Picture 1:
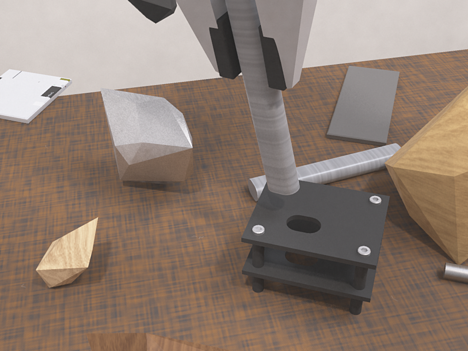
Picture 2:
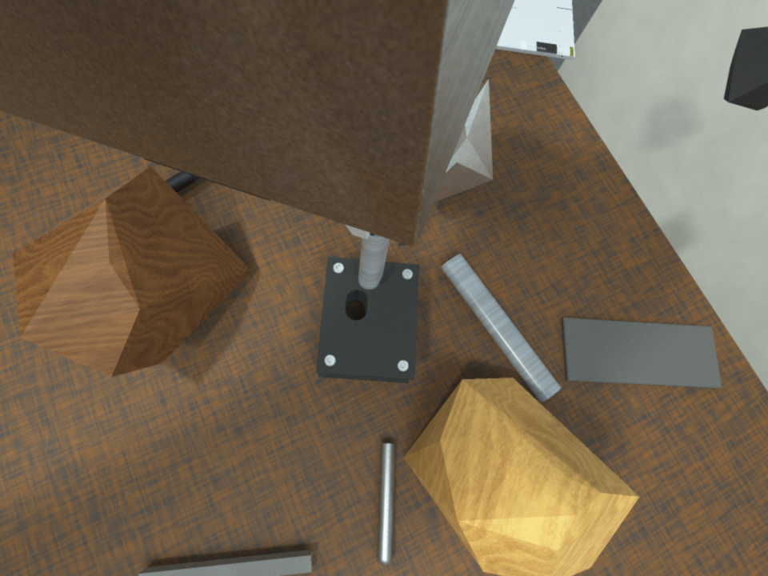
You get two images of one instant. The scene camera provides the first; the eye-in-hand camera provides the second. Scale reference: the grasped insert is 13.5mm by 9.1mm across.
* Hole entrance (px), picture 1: (303, 223)
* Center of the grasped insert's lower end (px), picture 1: (283, 187)
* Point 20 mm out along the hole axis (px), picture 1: (306, 185)
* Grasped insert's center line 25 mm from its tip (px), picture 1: (272, 135)
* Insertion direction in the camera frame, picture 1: [0.02, 0.79, 0.61]
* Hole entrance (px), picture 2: (356, 304)
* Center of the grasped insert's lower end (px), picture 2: (370, 275)
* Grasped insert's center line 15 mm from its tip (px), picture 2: (373, 257)
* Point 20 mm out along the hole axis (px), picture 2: (358, 292)
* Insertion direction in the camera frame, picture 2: [-0.10, 0.27, 0.96]
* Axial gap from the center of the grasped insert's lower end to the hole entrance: 13.3 mm
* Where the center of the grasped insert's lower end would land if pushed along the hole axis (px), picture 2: (368, 284)
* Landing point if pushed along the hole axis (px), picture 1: (282, 211)

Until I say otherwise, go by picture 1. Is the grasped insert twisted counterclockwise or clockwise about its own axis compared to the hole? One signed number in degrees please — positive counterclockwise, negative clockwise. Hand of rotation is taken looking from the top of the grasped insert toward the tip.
-18

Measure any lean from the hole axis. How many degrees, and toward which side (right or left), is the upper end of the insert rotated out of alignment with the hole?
11° to the left

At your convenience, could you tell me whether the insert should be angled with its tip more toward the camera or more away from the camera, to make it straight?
Away

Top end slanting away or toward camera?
away

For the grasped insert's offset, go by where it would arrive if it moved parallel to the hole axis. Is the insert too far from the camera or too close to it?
Too far from the camera, by 6.8 mm.

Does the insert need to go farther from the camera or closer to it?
Closer to the camera, by 6.8 mm.

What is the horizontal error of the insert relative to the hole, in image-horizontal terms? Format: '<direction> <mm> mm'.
left 8.8 mm

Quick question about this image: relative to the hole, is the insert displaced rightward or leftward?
It's displaced leftward.
